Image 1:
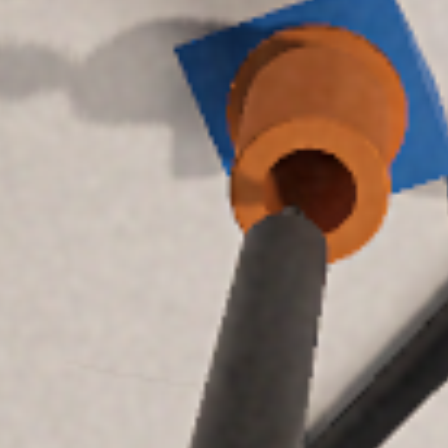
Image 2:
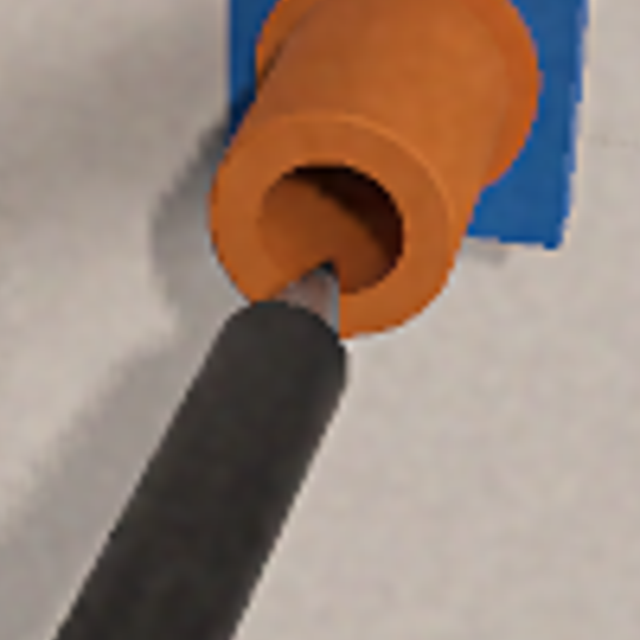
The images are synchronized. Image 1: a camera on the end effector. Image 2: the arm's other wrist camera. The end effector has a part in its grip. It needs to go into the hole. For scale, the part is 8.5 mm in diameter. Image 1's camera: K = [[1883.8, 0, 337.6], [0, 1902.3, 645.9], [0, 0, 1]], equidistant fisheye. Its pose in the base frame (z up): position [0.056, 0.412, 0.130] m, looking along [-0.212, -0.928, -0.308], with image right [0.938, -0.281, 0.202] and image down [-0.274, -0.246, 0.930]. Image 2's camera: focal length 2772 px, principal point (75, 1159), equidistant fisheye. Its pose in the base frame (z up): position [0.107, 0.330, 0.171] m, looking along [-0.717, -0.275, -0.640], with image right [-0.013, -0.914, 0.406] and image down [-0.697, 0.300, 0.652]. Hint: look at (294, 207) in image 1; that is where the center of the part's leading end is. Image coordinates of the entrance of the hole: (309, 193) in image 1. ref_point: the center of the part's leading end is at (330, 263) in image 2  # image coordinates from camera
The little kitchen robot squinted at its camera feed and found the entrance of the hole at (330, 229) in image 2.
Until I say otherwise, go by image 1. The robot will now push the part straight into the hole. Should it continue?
Not yet. Move the part 1.4 mm right and 1.1 mm towards the camera. Then guide it straight in.
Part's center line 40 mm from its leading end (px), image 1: (261, 371)
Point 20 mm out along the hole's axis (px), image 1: (302, 270)
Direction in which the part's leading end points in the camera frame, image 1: [0.05, -0.54, 0.84]
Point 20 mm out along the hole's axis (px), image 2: (267, 374)
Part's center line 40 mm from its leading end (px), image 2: (163, 602)
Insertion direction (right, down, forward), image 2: [0.26, -0.69, 0.67]
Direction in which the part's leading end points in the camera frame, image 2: [0.29, -0.70, 0.65]
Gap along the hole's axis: 1.6 mm
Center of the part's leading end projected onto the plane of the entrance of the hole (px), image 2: (335, 252)
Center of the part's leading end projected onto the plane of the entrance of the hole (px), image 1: (295, 201)
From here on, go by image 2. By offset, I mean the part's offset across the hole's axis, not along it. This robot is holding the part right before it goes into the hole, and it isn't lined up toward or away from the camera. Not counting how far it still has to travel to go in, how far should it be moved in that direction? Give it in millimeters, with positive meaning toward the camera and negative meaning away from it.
+1.5 mm
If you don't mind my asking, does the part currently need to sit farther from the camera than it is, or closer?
closer
